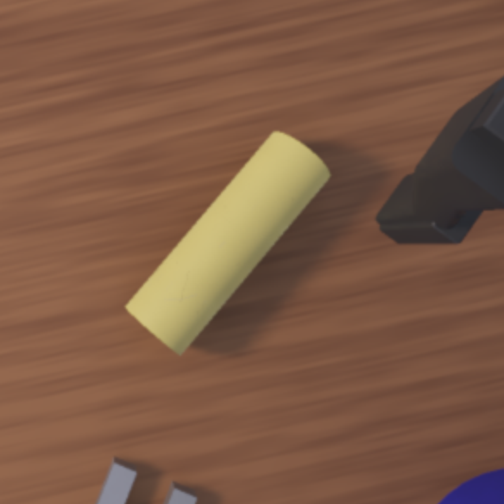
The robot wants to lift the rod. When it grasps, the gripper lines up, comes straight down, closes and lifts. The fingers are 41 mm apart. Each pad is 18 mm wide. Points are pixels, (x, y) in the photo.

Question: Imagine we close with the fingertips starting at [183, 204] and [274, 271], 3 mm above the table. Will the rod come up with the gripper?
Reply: Yes.
